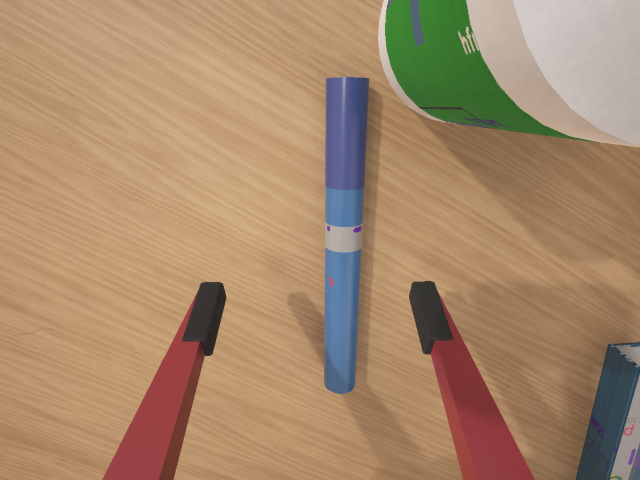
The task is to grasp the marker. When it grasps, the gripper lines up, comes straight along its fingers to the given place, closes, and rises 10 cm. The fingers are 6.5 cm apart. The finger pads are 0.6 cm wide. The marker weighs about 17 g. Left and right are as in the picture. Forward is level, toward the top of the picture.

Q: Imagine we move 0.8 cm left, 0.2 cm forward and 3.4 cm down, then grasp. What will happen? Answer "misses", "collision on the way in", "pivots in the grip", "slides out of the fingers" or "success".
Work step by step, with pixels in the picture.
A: Open fingertips: (225, 249) and (373, 248)
Their height above the table: 0.7 cm
Way in: clear.
The fingers overlap it by 1.1 cm from their tips.
Width at the pads: 1.5 cm
Once gripped, the pads press on it head-on.
Weight: about 17 g
Center of mass: (343, 253)
The pads can hold that.
Answer: success

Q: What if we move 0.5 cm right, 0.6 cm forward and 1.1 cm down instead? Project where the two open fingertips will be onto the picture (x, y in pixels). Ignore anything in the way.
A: (243, 261) and (417, 260)
